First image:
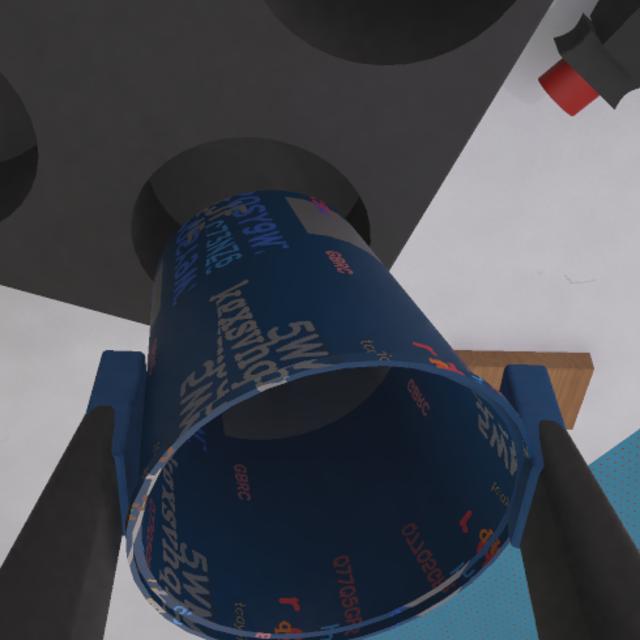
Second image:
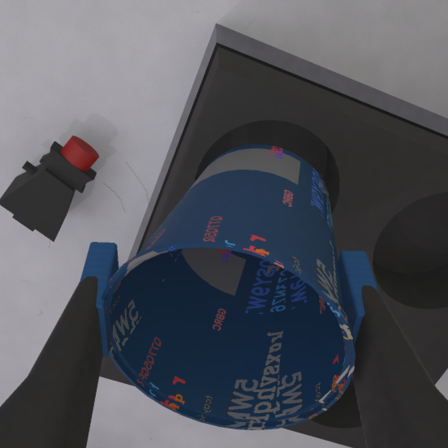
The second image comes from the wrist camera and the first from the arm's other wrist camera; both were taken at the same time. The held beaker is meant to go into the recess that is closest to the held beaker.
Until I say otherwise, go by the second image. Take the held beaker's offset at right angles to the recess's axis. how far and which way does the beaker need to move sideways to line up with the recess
2.7 mm right

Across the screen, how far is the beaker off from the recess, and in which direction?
2.7 mm to the left

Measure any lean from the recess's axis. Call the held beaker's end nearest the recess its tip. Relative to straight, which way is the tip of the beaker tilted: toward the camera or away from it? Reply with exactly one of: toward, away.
toward

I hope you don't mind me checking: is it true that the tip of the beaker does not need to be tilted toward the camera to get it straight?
Yes

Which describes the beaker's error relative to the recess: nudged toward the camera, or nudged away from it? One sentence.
It's nudged toward the camera.

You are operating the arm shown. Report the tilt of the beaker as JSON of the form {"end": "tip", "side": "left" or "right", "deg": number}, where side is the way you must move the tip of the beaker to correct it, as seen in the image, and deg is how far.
{"end": "tip", "side": "left", "deg": 14}
